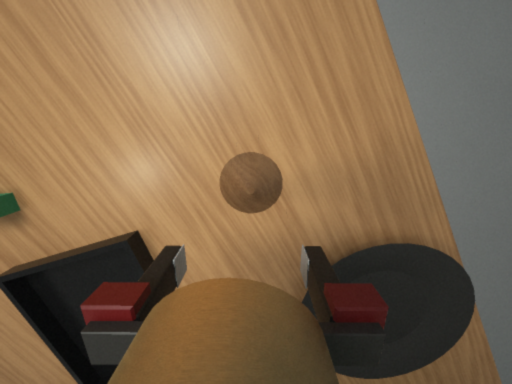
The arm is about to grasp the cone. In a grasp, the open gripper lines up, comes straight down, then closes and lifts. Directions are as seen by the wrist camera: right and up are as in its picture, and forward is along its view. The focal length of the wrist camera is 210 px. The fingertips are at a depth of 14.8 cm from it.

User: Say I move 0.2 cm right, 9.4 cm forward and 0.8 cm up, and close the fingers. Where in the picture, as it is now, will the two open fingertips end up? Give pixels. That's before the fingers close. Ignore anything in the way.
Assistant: [214, 224] and [285, 224]

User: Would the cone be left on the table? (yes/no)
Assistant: yes

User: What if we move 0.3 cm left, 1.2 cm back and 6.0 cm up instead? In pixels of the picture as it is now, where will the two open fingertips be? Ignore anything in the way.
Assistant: [175, 169] and [301, 169]

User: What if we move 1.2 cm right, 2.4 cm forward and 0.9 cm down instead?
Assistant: [209, 258] and [308, 259]
